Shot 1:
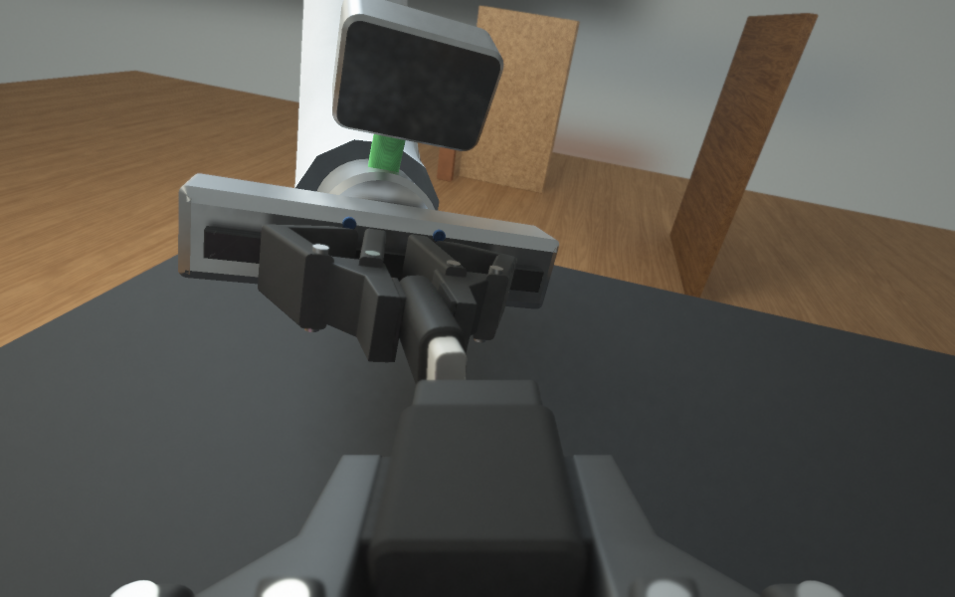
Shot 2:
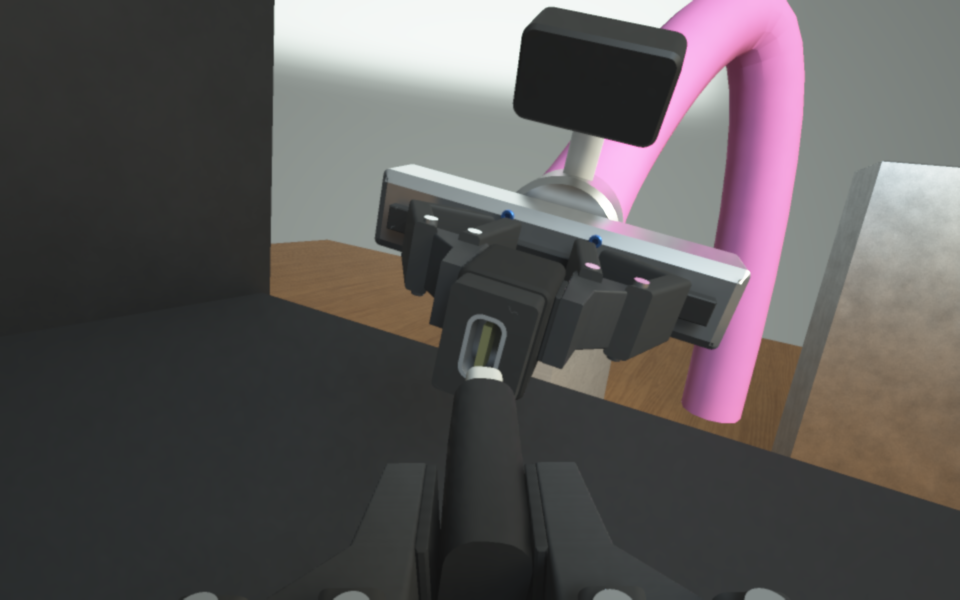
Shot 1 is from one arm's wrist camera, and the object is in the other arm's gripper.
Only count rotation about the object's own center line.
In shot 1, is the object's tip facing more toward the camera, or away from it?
Toward
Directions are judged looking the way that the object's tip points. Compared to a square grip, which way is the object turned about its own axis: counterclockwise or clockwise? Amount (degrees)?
Clockwise, 8.0 deg
